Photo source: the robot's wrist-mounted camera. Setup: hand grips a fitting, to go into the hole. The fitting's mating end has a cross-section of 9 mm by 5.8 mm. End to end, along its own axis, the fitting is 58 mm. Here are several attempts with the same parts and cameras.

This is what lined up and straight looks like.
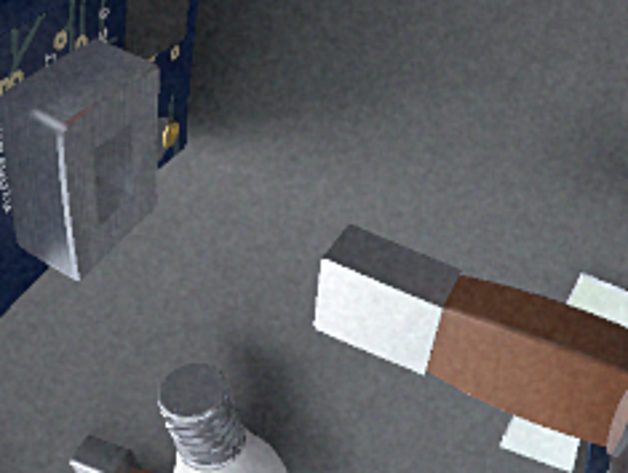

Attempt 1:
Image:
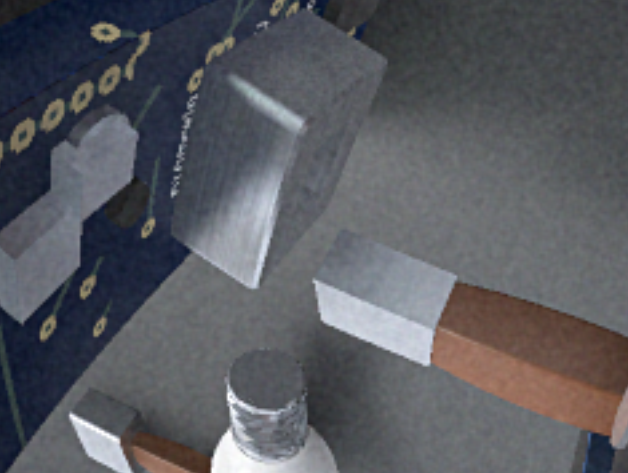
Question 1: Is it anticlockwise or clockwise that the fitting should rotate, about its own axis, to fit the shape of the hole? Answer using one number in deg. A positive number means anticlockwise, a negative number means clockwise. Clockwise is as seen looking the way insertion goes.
-22

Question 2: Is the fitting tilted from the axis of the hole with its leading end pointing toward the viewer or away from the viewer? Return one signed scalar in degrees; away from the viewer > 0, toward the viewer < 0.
+6

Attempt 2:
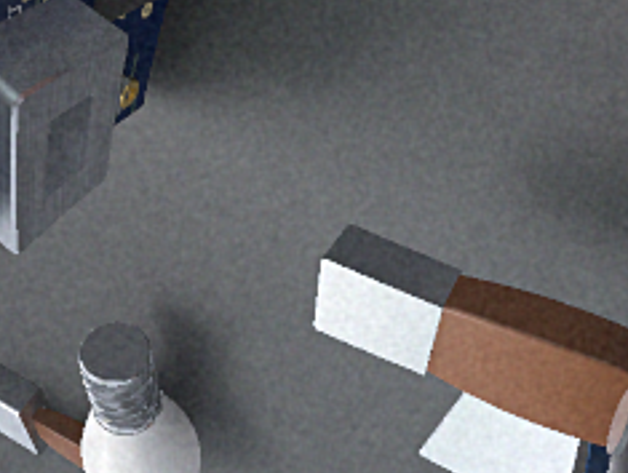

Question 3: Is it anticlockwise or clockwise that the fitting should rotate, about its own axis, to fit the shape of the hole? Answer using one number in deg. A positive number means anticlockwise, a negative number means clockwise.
0

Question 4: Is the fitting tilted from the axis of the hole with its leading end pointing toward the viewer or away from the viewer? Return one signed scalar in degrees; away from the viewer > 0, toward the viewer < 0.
+8

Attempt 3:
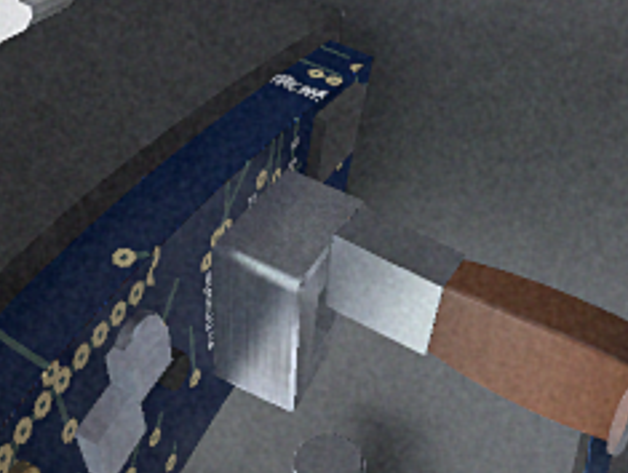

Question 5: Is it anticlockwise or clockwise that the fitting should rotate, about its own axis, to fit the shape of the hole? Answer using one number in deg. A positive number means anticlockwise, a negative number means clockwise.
+1

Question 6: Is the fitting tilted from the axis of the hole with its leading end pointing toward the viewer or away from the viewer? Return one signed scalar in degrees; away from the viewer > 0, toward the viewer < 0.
+4

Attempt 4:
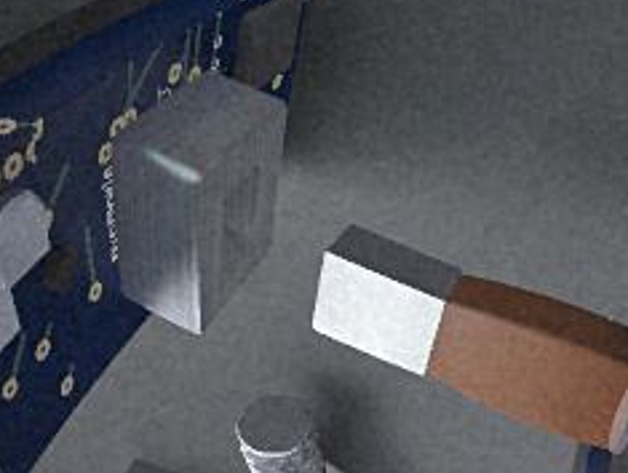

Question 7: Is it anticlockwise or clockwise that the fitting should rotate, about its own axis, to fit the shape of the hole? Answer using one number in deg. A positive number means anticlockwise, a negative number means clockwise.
+7

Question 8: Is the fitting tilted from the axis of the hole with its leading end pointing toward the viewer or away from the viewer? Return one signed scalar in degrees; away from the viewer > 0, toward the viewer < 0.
0

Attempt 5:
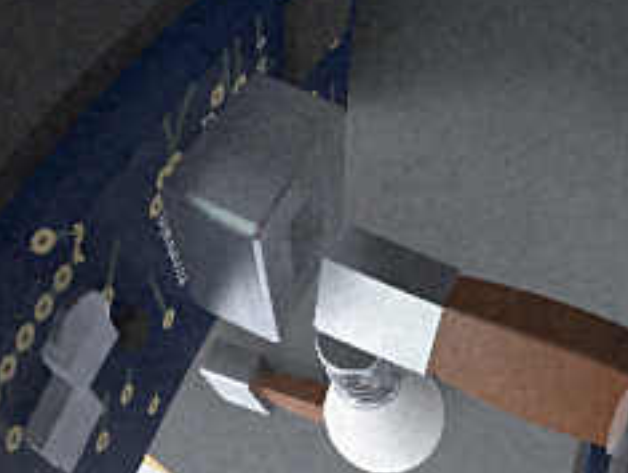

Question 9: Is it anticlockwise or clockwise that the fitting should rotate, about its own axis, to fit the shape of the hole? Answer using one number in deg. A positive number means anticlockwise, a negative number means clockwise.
+18

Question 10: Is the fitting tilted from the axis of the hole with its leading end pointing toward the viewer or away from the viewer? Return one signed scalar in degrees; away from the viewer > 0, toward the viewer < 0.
0

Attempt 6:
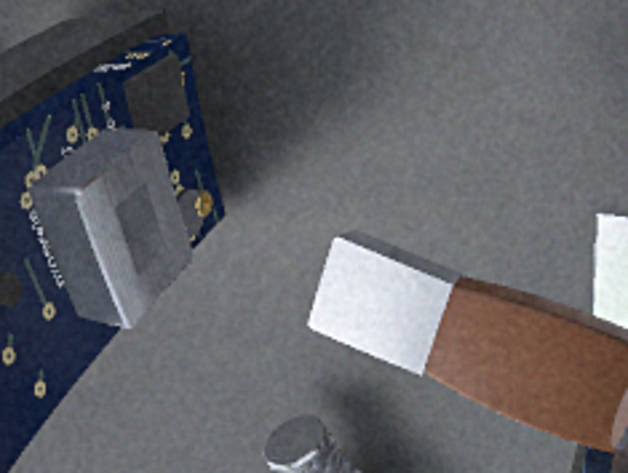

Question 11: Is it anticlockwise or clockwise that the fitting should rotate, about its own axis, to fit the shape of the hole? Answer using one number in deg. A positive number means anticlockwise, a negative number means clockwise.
+28

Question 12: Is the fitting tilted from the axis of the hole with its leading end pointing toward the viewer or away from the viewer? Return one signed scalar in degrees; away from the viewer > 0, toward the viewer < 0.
-13

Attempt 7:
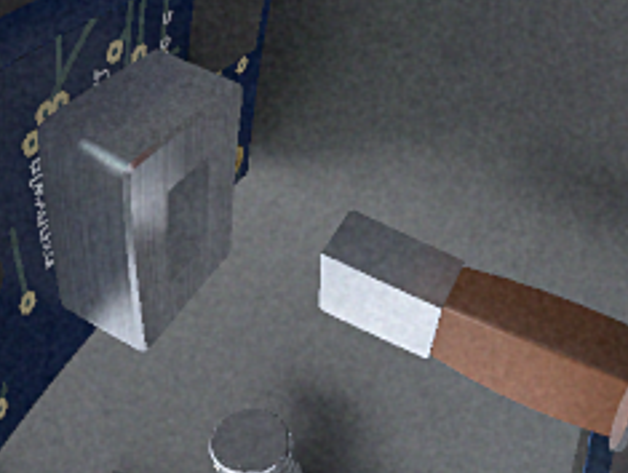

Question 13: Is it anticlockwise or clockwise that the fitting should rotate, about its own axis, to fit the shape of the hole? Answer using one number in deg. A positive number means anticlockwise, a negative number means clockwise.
-13

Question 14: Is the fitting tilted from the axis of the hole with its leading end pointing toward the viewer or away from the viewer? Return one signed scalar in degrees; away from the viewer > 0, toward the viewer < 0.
-1
